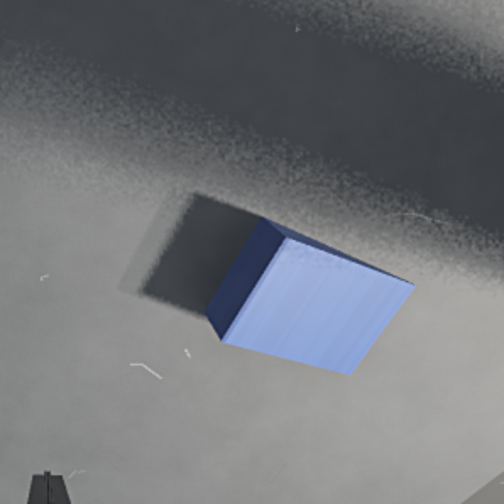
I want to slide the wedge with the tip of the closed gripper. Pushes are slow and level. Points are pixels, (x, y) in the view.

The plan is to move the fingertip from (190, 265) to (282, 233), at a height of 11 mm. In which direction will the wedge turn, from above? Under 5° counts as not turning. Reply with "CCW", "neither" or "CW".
CW
